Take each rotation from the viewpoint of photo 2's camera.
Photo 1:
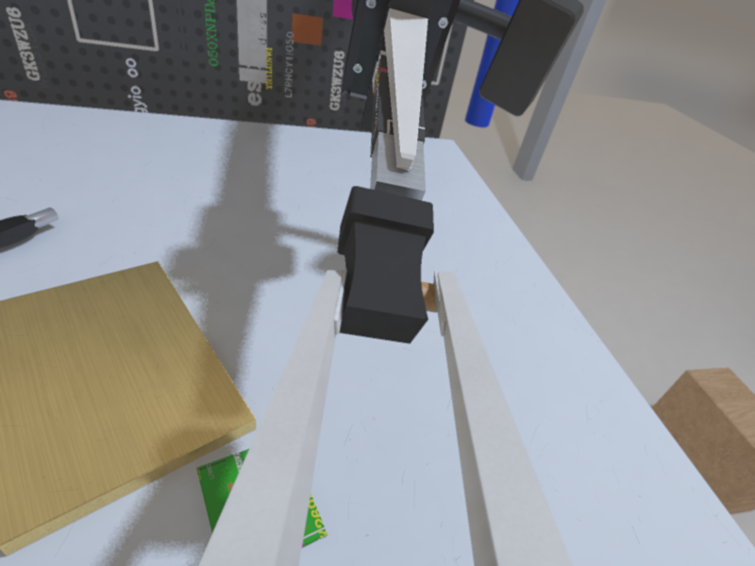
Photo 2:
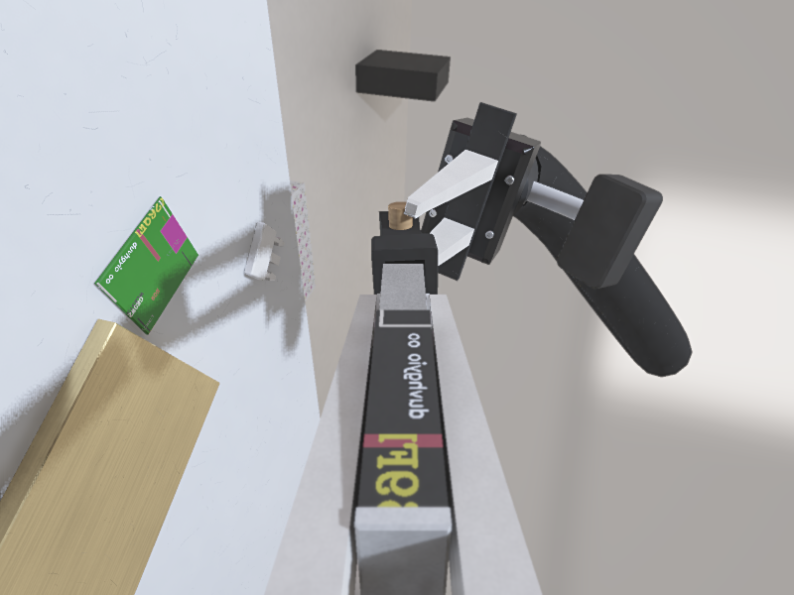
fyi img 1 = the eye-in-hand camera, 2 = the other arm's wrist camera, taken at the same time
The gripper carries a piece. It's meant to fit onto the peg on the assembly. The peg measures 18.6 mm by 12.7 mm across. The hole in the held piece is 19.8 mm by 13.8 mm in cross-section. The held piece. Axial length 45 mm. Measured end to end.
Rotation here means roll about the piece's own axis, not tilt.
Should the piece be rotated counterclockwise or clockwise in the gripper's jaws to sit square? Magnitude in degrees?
Clockwise, 16°
